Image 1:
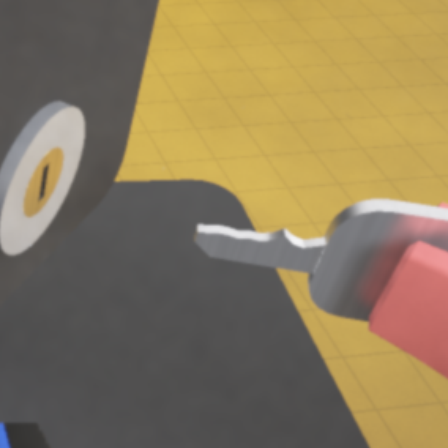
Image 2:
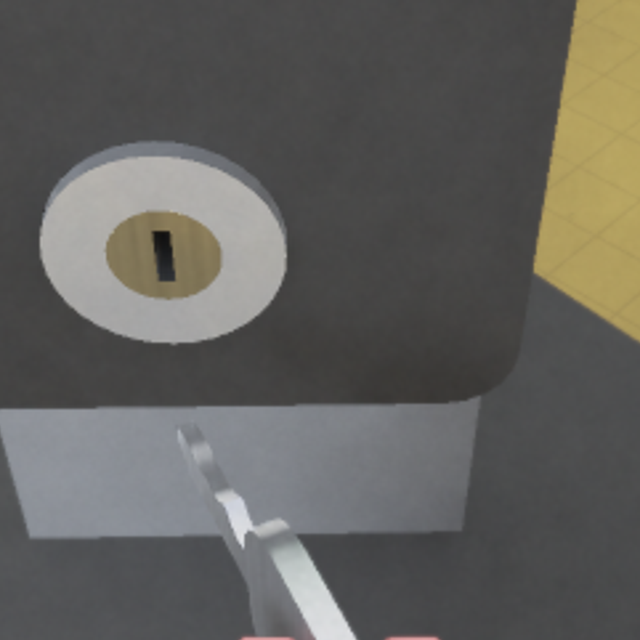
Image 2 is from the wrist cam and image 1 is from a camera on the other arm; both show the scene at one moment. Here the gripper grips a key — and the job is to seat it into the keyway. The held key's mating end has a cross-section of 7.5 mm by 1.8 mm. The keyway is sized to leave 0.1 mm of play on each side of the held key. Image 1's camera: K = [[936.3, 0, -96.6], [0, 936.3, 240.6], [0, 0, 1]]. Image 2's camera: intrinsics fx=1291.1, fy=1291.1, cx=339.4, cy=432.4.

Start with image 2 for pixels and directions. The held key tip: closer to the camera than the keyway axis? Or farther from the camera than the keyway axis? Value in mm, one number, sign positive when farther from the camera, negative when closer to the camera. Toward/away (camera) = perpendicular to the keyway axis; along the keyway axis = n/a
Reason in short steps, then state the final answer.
Image 2: tip at [185, 429], keyway at [164, 256]
Image 1: tip at [196, 233], keyway at [43, 182]
Let g be the gap along the axis, d the offset away from image 2's camera, and s the offset to the right in image 2
s ≈ 3.8 mm
In image 2 it looks 17.2 mm out along the axis: 0.66 g + 0.75 d - 0.01 s = 17.2
In image 1 it looks 26.5 mm out along the axis: 0.94 g + 0.18 d + 0.29 s = 26.5
Solving: g = 27.2 mm, d = -1.0 mm
Answer: -1.0
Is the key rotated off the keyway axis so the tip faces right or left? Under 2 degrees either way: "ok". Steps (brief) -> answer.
Tip at [185, 429]
20 mm back along its center line: [263, 575]
If it were straight, that would be at [174, 592]
The difference has a component of 86.8 px right
At about 10.84 px/mm, that's 86.8 / 10.84 = 8.0 mm
Its tail end leans asin(8.0 / 20) = 24° that way, so its tip points left
Answer: left
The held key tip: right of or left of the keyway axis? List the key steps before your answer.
Tip at [185, 429], keyway at [164, 256]
Gap along the axis ≈ 27.2 mm
Pushed straight in, it lands at [197, 254]
Its miss has a component of 33.1 px right
Scale that way ≈ 8.69 px/mm
Offset = 33.1 / 8.69 = 3.8 mm
Answer: right
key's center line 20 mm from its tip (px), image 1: [321, 254]
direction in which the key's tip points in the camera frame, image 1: [-0.97, -0.17, 0.16]
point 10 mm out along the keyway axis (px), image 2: [158, 315]
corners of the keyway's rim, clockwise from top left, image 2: [151, 230], [170, 230], [176, 281], [158, 281]
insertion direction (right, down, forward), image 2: [-0.03, -0.75, 0.66]
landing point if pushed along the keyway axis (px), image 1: [55, 170]
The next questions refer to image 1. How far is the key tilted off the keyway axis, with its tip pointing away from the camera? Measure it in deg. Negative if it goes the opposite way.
-19
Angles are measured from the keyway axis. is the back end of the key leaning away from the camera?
yes
